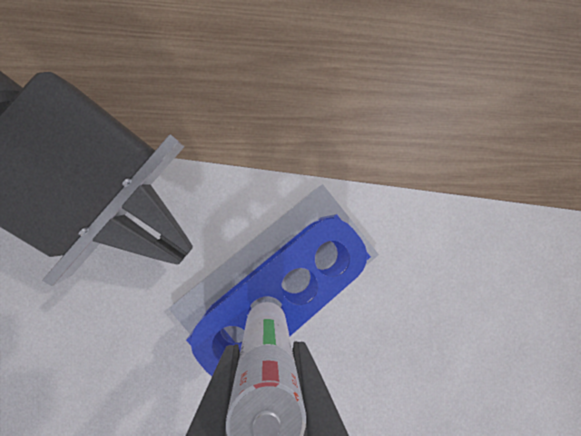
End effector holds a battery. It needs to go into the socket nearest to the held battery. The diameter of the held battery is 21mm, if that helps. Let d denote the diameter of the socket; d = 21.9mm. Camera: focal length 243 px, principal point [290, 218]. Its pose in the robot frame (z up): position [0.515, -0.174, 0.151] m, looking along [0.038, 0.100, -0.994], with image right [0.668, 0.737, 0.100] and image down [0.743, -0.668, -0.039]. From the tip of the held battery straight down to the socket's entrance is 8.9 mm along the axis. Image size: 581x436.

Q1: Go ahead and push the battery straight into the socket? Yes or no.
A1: Yes. It's lined up and straight, so guide it straight in.
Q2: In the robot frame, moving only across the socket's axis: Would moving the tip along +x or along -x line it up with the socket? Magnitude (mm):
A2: 0.0 mm
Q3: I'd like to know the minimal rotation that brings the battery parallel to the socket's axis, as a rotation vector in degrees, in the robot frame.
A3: [0, 0, 0]
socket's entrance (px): [266, 315]
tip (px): [266, 321]
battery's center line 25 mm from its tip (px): [266, 342]
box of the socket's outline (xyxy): [247, 296, 284, 334]
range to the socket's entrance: 15.4 cm
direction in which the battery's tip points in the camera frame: [-0.10, 0.04, 0.99]
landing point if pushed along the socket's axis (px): [266, 315]
